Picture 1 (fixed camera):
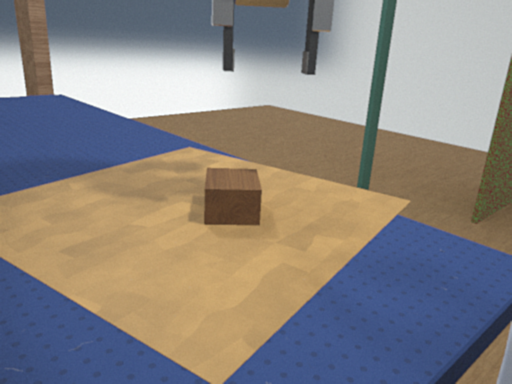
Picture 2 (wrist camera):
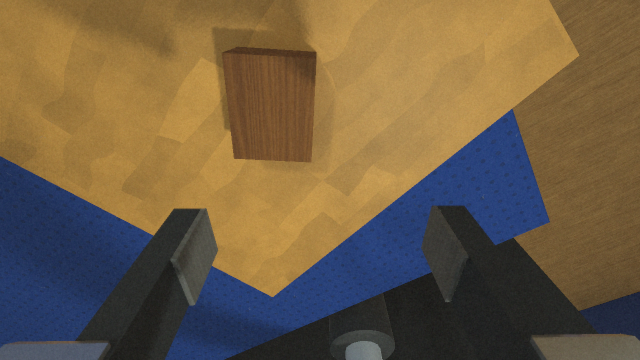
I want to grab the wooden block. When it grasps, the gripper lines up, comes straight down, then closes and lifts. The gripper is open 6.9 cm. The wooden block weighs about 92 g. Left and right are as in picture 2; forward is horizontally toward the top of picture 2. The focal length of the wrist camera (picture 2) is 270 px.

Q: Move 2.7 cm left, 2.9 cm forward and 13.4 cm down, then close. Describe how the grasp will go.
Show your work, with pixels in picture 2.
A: Open fingertips: [229, 67] and [328, 66]
Their height above the table: 1.5 cm
Way in: clear.
The fingers overlap it by 2.4 cm from their tips.
Width at the pads: 5.7 cm
Once gripped, the pads press on it head-on.
Weight: about 92 g
Center of mass: [275, 105], 2.7 cm horizontally from the middle of where it's gripped
The pads can hold that.
Answer: It's held firmly, and lifts cleanly.
